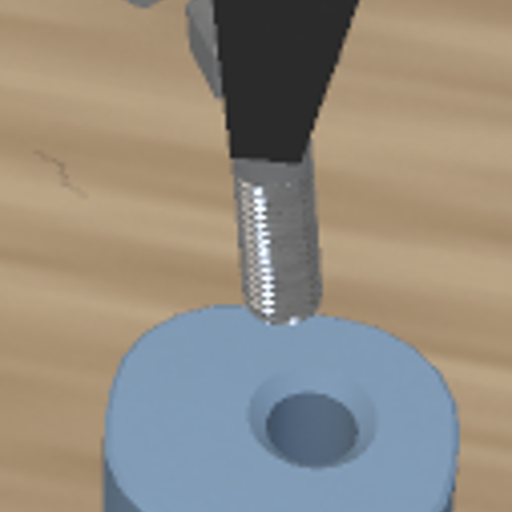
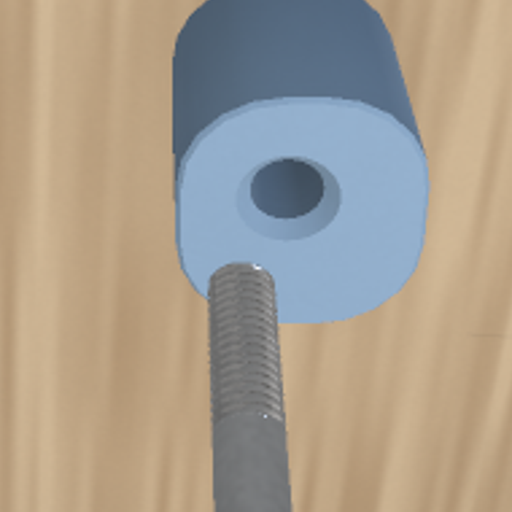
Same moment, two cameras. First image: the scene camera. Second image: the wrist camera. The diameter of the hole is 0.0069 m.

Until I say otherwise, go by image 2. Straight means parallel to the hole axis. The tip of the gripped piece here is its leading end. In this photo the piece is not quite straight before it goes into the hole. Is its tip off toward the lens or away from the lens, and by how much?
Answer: Toward the lens, 5°
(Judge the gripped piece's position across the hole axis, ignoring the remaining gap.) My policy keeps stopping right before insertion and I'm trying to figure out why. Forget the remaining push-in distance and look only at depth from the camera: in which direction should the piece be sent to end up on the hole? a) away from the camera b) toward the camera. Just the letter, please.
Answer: b
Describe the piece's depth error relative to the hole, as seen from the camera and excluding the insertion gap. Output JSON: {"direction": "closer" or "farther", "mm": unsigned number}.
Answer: {"direction": "farther", "mm": 2.5}
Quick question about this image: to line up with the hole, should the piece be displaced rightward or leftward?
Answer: It should be displaced rightward.
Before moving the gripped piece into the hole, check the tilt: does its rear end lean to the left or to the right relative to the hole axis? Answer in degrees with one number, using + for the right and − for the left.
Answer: -2
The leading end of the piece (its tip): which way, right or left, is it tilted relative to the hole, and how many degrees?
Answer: Right, 2°
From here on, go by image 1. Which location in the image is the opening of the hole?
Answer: (312, 417)
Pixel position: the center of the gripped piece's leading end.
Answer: (282, 297)
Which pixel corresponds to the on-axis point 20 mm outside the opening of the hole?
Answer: (324, 249)
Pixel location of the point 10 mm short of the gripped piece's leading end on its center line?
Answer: (276, 209)
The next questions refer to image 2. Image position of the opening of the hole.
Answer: (288, 199)
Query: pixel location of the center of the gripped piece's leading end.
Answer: (241, 284)
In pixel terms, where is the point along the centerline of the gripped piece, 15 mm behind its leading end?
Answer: (248, 428)
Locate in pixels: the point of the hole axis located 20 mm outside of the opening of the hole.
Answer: (311, 360)
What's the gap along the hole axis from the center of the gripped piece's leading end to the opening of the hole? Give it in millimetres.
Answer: 7.9 mm
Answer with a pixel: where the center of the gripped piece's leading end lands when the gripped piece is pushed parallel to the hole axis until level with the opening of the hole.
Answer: (235, 225)
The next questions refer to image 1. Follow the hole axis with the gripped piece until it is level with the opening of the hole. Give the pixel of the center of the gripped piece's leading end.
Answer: (279, 362)
